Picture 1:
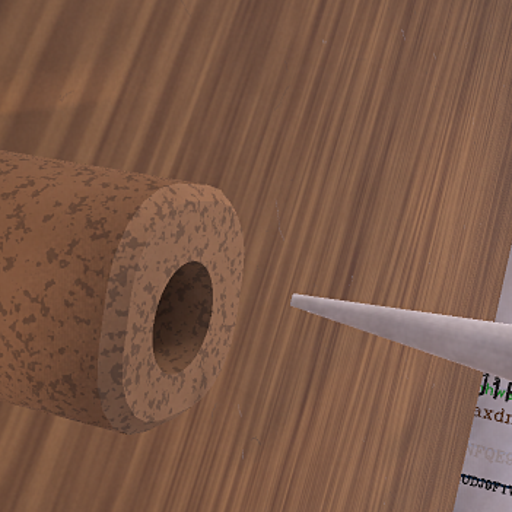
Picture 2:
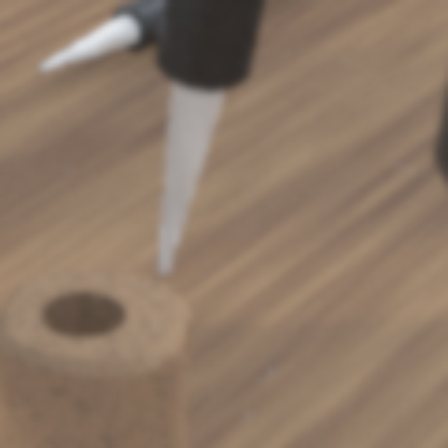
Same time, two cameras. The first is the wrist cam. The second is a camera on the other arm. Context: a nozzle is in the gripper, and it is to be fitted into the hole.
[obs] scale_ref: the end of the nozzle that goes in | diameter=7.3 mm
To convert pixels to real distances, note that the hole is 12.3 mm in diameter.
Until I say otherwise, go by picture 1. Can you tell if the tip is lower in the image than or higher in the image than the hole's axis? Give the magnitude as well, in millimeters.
4.4 mm higher

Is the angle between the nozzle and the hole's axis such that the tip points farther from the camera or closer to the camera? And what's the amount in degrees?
9 degrees closer

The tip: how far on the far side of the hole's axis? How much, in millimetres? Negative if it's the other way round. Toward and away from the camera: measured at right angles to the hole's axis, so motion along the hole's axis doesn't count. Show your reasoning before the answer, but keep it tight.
Picture 1: tip at (292, 299), hole at (184, 317)
Picture 2: tip at (163, 270), hole at (83, 314)
Let g be the gap along the axis, d the offset away from picture 1's camera, and s the offset downward in picture 1
s ≈ -4.4 mm
In picture 1 it looks 11.5 mm out along the axis: 0.88 g + 0.47 d + 0.01 s = 11.5
In picture 2 it looks 11.2 mm across the axis (right is positive): 0.89 d - 0.45 s = 11.2
Solving: g = 7.6 mm, d = 10.4 mm
Answer: 10.4
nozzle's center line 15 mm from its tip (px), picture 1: (417, 329)
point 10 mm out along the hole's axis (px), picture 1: (269, 336)
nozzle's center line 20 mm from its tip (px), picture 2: (186, 150)
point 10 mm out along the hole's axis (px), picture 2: (82, 254)
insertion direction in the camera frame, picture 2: [0.07, 0.86, 0.51]
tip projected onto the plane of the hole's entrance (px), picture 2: (162, 316)
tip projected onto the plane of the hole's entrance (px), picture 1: (233, 287)

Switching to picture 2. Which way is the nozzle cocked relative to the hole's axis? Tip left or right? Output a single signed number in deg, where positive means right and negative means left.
-8

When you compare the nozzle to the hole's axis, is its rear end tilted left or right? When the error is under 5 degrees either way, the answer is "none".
right
